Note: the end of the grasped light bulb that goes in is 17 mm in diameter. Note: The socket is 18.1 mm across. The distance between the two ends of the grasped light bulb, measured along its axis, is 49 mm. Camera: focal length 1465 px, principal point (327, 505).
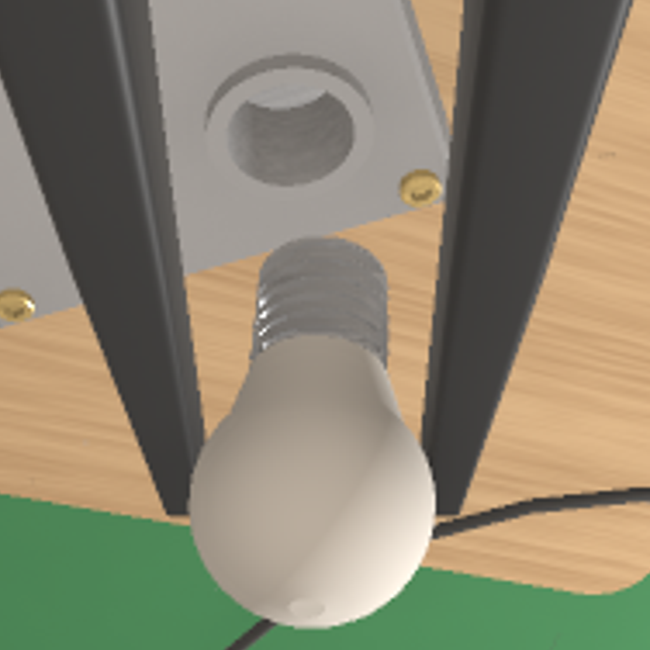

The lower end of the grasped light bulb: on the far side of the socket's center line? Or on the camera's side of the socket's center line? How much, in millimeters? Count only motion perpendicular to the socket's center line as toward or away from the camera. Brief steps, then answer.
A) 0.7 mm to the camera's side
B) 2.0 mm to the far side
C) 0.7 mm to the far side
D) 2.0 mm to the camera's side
Leading end at (323, 280), socket at (290, 137)
Gap along the axis ≈ 29.8 mm
Pushed straight in, it lands at (305, 124)
Its miss has a component of 11.5 px towards the camera
Scale that way ≈ 5.64 px/mm
Offset = 11.5 / 5.64 = 2.0 mm
Answer: D
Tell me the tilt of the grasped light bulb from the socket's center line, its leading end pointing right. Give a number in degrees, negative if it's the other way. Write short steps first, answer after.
Leading end at (323, 280)
30 mm back along its center line: (313, 469)
If it were straight, that would be at (345, 469)
The difference has a component of 30.9 px left
At about 8.71 px/mm, that's 30.9 / 8.71 = 3.5 mm
Its back end leans asin(3.5 / 30) = 7° that way, so its leading end points right
Answer: 7
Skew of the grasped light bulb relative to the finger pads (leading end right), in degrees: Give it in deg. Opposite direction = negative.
2
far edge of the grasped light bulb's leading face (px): (327, 321)
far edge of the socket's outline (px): (296, 185)
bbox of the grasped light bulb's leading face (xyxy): [262, 236, 383, 321]
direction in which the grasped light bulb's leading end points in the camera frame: [0.03, -0.81, 0.58]
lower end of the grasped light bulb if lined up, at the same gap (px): (307, 293)
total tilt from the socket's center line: 7 degrees
